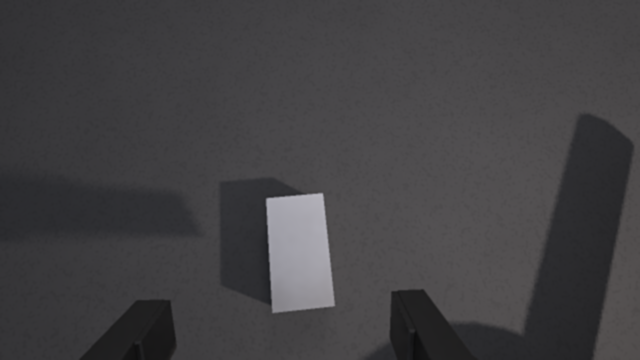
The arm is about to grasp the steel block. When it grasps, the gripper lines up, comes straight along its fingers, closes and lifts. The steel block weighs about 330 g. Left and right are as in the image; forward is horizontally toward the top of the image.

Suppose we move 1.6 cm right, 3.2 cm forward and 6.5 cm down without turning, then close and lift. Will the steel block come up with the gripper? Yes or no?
Yes

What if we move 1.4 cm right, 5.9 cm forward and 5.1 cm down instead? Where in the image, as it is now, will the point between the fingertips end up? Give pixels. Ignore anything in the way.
(320, 189)

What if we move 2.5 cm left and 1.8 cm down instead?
(222, 312)

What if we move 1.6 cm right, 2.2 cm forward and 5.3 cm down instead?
(325, 258)

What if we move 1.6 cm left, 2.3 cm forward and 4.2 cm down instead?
(259, 255)

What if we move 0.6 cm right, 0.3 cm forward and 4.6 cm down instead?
(305, 298)

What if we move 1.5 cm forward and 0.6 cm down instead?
(285, 271)
